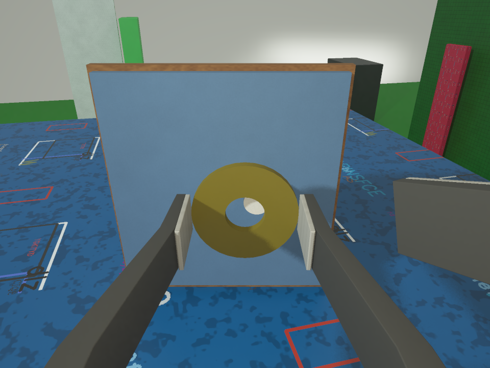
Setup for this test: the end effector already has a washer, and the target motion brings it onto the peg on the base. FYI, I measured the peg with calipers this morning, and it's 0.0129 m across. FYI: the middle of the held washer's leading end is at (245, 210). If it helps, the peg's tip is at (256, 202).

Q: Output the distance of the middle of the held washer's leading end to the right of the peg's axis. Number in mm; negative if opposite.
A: -5.9
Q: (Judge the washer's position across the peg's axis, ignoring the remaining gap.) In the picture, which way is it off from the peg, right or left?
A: left
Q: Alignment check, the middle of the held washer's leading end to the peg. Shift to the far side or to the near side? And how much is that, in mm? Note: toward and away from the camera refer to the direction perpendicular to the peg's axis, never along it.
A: 3.0 mm to the near side
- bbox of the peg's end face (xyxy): [243, 191, 270, 214]
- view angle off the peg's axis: 30°
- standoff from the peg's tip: 1.6 mm
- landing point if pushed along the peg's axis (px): (245, 208)
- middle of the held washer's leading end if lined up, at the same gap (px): (257, 204)
